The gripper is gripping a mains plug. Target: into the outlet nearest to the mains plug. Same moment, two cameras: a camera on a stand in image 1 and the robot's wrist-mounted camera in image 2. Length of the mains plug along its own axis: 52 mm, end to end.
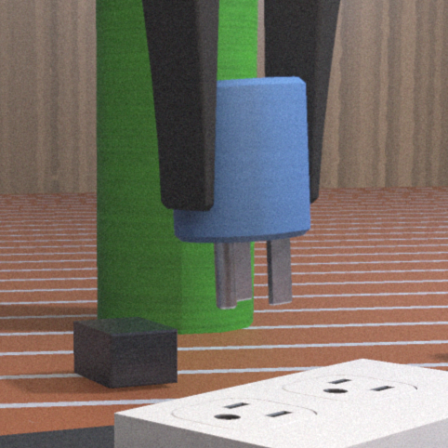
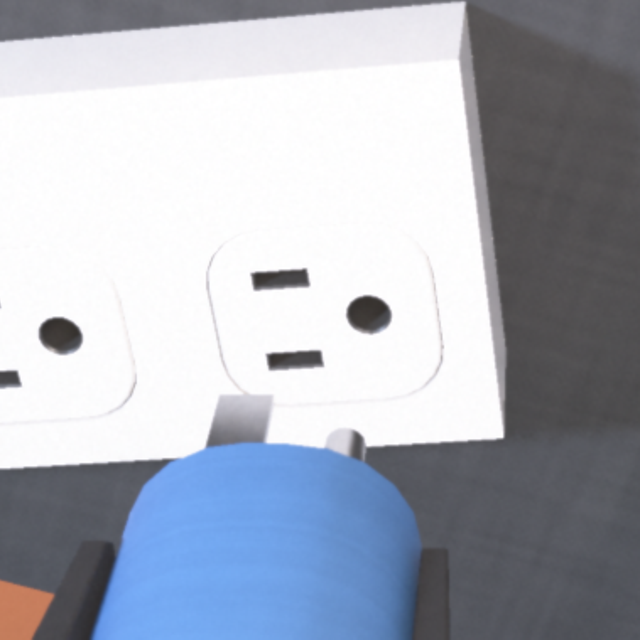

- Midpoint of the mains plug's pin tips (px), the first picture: (244, 304)
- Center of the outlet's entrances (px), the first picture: (243, 413)
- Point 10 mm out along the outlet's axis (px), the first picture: (243, 371)
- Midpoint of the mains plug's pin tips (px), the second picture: (295, 440)
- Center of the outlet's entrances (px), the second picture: (325, 317)
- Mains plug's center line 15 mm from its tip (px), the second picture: (278, 535)
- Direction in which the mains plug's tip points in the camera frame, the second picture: [0.02, -0.41, 0.91]
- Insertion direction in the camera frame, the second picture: [0.05, -0.37, 0.93]
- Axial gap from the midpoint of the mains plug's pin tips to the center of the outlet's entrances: 25.8 mm
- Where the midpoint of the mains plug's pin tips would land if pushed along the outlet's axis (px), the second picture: (325, 317)
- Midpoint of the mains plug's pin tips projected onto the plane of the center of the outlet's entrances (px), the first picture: (243, 413)

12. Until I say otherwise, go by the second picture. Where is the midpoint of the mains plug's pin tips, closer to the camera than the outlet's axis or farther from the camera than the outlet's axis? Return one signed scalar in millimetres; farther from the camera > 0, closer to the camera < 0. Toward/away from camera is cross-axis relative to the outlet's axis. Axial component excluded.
-0.1

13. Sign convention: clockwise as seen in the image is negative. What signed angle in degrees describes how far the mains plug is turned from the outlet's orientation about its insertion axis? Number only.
-5

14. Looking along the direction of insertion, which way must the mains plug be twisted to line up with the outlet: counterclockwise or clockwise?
counterclockwise

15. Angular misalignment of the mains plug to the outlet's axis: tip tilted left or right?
Left

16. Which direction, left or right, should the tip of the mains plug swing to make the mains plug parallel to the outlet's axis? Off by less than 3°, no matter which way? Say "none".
none

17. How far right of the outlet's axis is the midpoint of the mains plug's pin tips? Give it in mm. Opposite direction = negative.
0.0
